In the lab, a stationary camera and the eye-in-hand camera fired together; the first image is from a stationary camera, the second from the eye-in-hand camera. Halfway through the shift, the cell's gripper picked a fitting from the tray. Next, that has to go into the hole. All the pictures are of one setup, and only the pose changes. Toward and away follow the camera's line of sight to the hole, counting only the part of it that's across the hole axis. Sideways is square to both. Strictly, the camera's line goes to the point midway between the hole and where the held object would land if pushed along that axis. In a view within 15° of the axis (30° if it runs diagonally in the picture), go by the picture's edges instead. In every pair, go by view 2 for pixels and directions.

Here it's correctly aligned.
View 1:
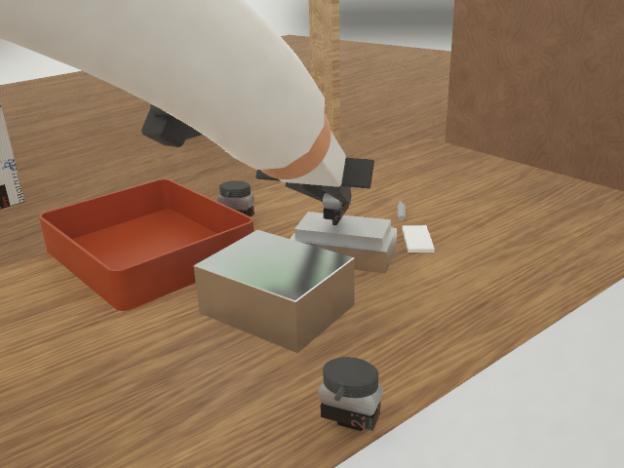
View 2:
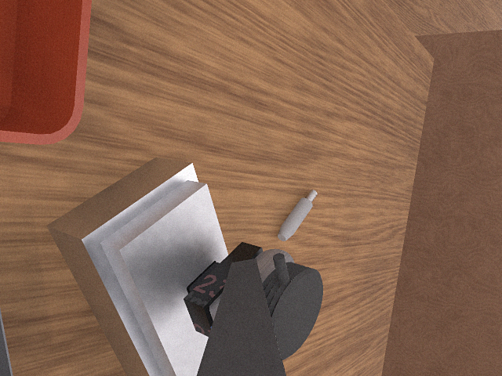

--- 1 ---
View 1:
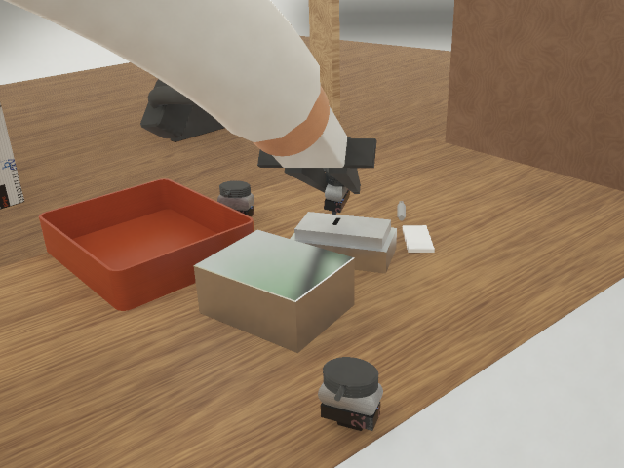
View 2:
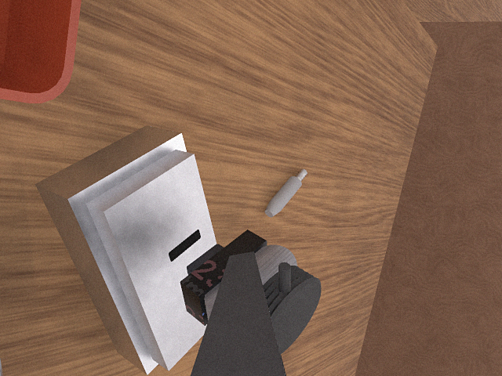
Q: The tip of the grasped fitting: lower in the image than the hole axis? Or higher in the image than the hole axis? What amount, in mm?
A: 1.9 mm lower

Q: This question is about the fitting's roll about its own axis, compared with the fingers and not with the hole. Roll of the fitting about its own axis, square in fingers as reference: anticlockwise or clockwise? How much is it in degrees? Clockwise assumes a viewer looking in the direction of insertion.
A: 1° clockwise

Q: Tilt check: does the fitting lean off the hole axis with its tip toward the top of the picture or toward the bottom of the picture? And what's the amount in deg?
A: 8° up

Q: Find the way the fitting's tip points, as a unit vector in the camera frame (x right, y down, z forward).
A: [-0.74, -0.37, 0.56]

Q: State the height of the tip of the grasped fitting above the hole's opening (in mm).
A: 12.0

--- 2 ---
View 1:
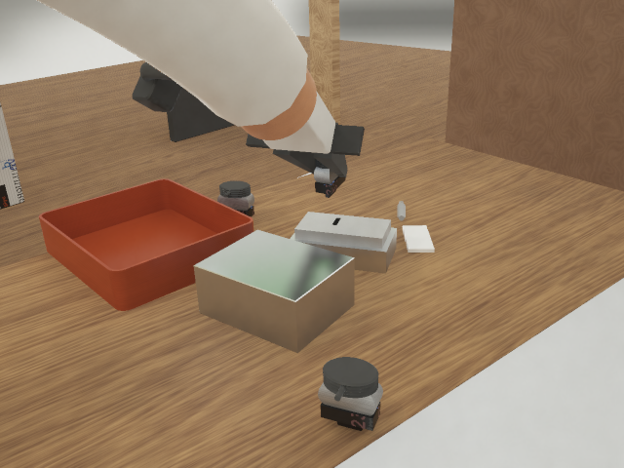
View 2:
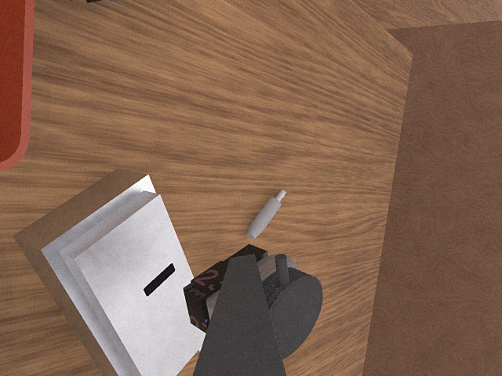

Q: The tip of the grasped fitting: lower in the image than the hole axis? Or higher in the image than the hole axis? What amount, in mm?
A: 8.7 mm higher

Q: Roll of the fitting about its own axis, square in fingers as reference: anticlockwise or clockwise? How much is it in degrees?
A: 7° clockwise

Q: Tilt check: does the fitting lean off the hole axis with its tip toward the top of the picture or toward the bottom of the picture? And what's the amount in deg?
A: 5° up

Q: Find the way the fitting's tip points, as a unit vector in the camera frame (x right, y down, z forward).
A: [-0.72, -0.21, 0.66]

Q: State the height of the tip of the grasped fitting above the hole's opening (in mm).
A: 25.0

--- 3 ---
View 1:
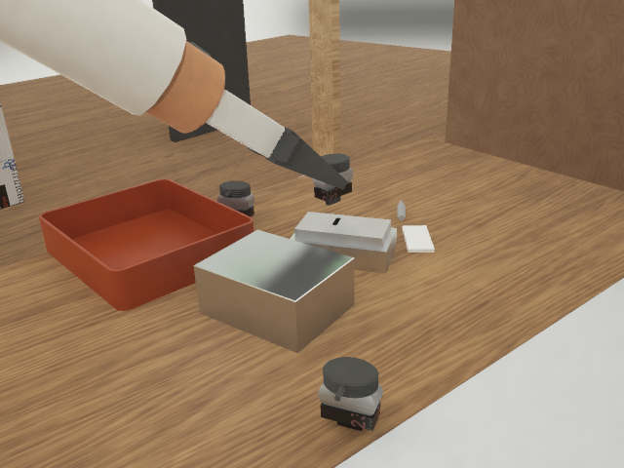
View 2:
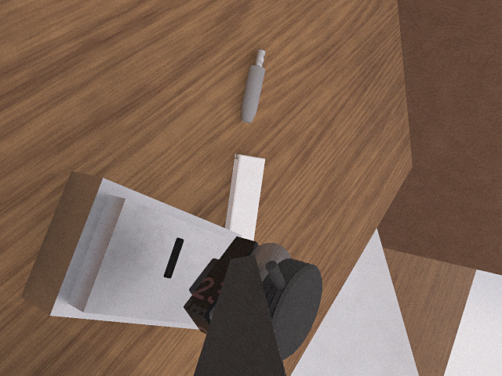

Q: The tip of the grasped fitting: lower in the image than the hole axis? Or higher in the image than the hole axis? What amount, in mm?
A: 3.0 mm lower

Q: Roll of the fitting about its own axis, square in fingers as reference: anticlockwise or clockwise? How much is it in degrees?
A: 11° anticlockwise

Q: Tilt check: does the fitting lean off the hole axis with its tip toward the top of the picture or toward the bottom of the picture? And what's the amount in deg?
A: 0°

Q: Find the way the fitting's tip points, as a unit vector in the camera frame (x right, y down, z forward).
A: [-0.79, -0.15, 0.59]

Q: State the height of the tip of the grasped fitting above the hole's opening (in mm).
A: 20.1

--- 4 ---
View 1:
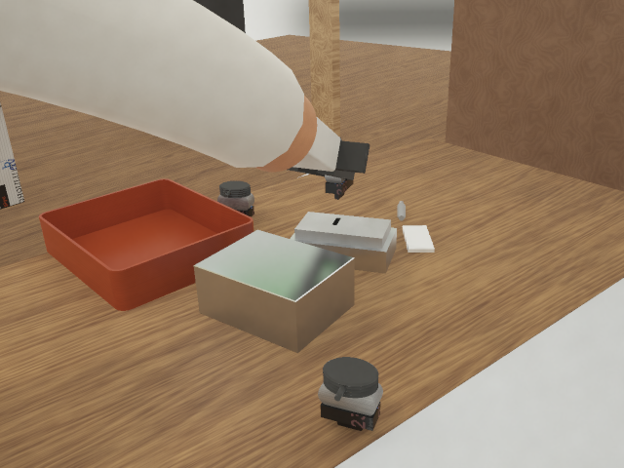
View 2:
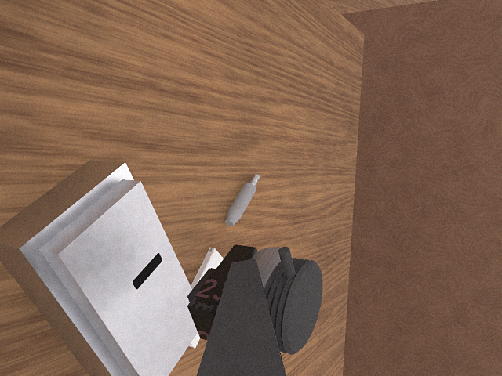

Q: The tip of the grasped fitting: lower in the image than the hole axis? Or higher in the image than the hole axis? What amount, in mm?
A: 0.7 mm lower

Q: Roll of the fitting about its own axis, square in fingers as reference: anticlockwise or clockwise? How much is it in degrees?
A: 0°

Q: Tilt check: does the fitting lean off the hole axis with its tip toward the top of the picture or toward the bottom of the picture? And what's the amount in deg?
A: 2° down

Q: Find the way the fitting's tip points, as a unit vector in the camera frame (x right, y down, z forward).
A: [-0.87, -0.04, 0.50]

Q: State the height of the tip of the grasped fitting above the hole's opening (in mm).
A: 24.9
